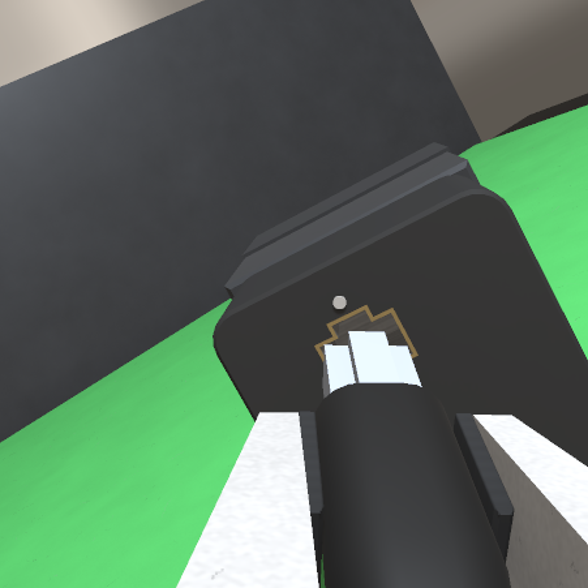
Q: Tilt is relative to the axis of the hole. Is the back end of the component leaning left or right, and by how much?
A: Right, 5°
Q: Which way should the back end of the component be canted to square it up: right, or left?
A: It should be canted left.
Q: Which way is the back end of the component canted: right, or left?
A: It's canted right.
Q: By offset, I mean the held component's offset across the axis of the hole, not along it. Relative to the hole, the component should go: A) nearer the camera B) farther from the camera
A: B
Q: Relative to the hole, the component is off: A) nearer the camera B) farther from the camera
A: A
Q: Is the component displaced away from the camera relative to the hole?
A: No
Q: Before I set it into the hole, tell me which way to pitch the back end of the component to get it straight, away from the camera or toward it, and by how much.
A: Toward the camera by 11°
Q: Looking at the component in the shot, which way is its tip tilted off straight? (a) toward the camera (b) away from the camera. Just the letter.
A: a
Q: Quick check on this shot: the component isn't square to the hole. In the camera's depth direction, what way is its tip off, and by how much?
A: Toward the camera, 11°
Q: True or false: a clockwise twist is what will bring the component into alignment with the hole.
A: False
